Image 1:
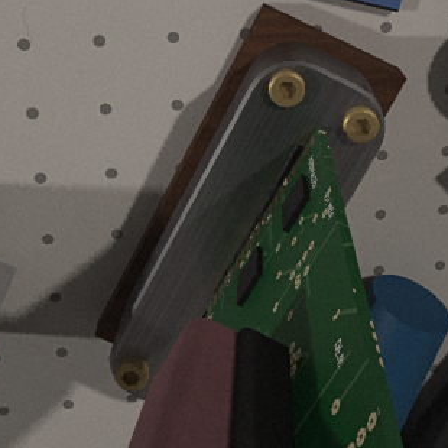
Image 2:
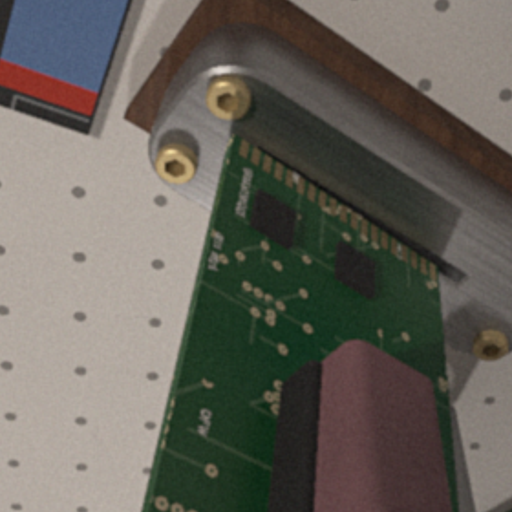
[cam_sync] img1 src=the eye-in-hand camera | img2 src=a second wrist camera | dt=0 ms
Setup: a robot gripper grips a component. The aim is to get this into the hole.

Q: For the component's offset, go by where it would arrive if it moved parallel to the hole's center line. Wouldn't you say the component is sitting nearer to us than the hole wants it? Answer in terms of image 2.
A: Yes
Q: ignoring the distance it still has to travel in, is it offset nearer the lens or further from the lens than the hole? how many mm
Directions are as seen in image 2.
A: nearer the lens, 2.9 mm
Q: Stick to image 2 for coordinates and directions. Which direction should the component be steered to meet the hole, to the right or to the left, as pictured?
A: It should be steered to the right.
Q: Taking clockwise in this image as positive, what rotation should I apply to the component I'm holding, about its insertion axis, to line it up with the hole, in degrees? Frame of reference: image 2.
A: -2.2°
